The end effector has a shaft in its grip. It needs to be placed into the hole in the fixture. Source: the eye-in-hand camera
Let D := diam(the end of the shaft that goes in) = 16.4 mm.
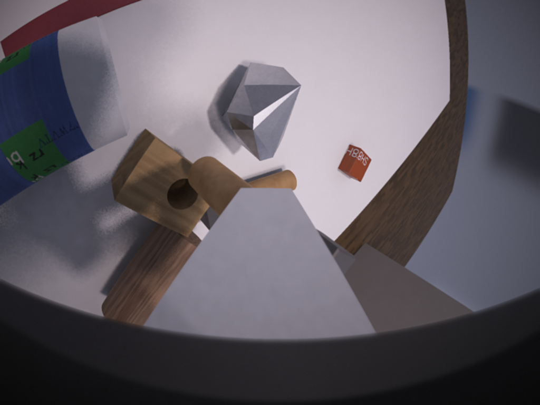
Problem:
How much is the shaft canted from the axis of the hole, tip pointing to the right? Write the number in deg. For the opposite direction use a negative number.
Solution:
-3
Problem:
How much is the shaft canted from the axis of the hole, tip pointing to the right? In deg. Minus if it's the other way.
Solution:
-3
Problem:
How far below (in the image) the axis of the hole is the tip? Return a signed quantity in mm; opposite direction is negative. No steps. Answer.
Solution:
-13.2
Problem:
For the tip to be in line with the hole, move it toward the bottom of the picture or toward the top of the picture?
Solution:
down
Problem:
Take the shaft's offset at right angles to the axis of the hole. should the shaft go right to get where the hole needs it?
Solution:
no
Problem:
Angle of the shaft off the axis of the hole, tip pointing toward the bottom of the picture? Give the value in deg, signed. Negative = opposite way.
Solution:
-6
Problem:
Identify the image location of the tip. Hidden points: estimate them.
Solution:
x=204, y=172
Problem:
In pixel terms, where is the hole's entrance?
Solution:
x=183, y=194
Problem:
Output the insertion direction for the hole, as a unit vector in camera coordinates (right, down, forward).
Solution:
[-0.60, -0.40, 0.69]
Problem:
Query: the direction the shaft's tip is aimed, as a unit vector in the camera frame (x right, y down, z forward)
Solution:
[-0.63, -0.48, 0.61]
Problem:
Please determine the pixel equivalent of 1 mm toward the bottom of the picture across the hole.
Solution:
1.8
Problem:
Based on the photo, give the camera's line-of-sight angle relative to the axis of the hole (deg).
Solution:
30 deg
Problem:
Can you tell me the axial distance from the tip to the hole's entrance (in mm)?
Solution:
11.6 mm
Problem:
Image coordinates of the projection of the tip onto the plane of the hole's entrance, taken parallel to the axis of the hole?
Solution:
x=194, y=165
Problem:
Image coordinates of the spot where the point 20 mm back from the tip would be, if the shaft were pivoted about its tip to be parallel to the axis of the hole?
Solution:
x=224, y=189
